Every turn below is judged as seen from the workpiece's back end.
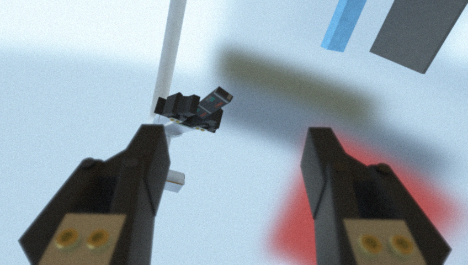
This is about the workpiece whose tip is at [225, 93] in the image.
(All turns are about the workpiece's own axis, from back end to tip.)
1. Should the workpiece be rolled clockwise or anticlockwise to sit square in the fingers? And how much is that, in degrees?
16 degrees clockwise
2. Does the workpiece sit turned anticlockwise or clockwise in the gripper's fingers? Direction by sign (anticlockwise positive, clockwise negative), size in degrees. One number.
16
